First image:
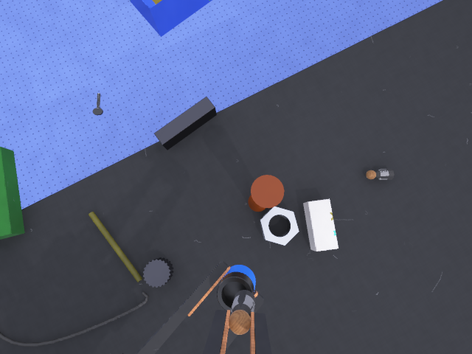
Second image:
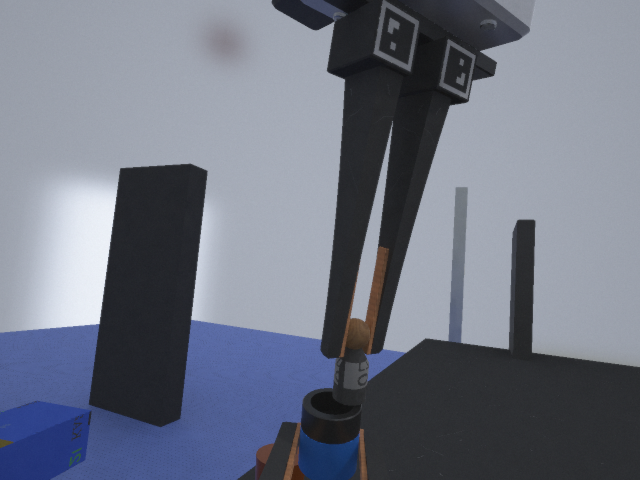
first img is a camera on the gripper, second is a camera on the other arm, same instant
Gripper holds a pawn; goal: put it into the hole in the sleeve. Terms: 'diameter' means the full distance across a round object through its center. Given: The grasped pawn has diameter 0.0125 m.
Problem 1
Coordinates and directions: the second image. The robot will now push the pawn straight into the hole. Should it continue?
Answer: Not yet. Shift the pawn 6.0 mm to the left and 2.6 mm toward the viewer. Then guide it straight in.

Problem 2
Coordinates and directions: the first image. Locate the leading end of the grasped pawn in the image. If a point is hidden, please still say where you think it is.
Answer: (245,300)

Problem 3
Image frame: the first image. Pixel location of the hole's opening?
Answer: (234,295)

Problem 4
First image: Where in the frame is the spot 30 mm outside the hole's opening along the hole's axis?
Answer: (226,320)

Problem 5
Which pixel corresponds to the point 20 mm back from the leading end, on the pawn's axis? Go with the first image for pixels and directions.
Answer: (241,317)

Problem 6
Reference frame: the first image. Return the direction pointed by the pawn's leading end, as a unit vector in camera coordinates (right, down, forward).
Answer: [0.12, 0.00, 0.99]

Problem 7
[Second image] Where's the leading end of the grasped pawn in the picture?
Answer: (348,397)

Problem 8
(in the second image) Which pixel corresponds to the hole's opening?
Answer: (332,402)

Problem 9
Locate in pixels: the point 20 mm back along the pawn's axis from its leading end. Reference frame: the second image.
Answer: (353,346)

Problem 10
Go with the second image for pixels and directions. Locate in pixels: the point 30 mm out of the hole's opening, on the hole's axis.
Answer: (338,323)

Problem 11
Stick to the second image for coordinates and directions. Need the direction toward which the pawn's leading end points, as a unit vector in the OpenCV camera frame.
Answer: [-0.08, 0.99, 0.12]

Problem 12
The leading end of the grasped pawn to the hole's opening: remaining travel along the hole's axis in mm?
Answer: 1.2 mm

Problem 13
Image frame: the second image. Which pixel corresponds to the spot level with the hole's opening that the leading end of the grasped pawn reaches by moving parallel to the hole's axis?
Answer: (348,400)

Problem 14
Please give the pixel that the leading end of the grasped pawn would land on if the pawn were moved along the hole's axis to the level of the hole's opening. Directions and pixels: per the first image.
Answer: (245,299)
